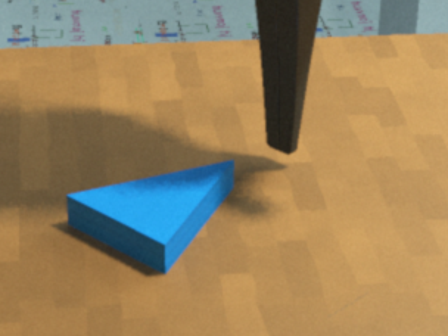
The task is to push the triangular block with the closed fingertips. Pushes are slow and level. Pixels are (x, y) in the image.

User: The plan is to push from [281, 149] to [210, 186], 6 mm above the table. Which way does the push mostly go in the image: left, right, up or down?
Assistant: left

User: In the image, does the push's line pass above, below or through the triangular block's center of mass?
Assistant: Through it

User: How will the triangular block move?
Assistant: It slides along with almost no turn.
